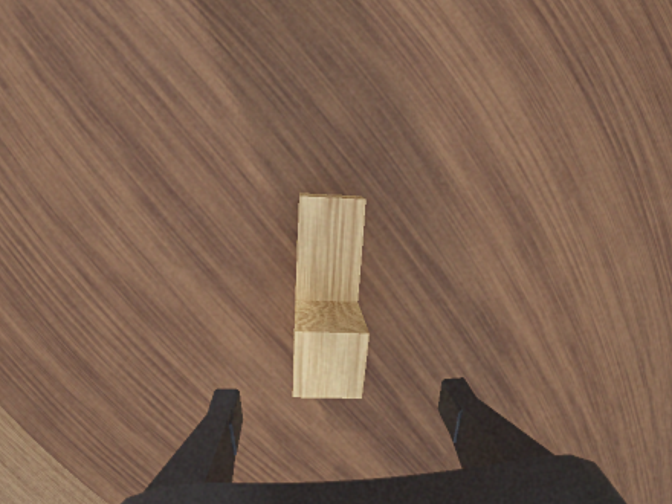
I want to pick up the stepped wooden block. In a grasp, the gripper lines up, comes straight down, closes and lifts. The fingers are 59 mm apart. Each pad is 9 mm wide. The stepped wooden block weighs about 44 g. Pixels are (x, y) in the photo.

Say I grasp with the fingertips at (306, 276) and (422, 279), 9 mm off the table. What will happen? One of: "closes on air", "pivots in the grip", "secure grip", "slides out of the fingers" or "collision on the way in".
collision on the way in
